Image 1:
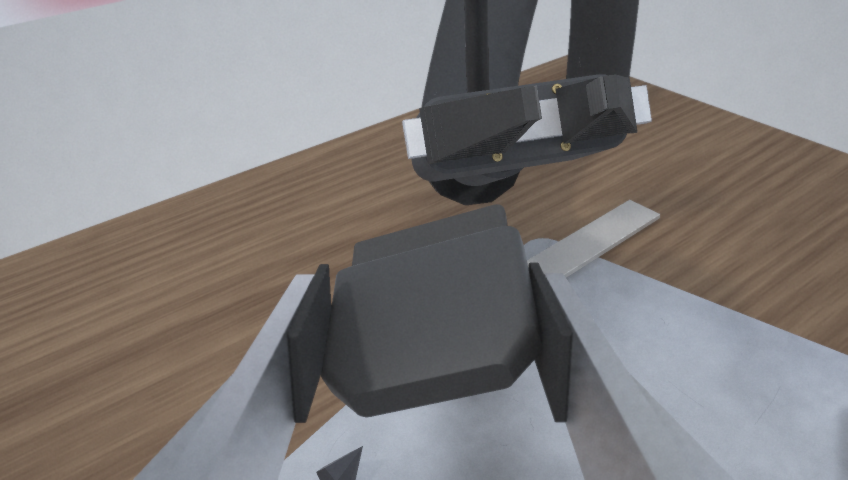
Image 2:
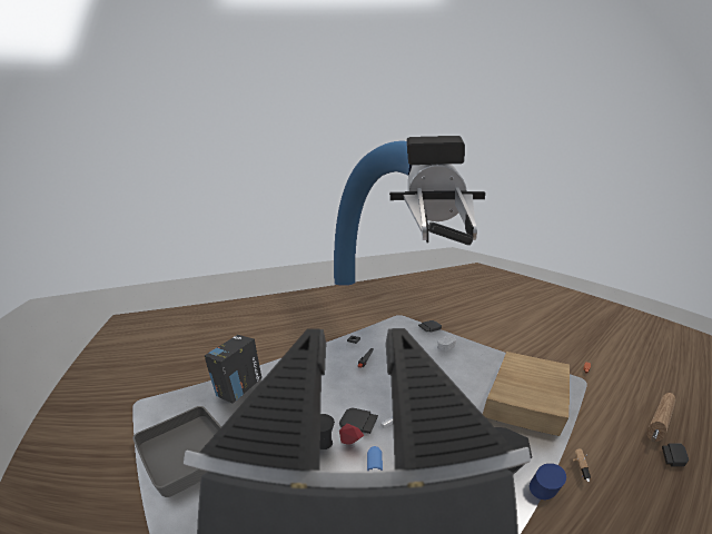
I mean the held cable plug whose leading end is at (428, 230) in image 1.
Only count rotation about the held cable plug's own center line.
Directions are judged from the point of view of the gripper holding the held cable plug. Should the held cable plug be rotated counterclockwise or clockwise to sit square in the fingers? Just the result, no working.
Clockwise

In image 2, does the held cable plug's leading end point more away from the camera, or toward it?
Toward

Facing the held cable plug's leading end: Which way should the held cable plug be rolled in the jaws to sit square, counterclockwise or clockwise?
Counterclockwise

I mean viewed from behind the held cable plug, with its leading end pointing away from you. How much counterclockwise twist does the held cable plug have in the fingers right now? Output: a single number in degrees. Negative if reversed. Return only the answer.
19
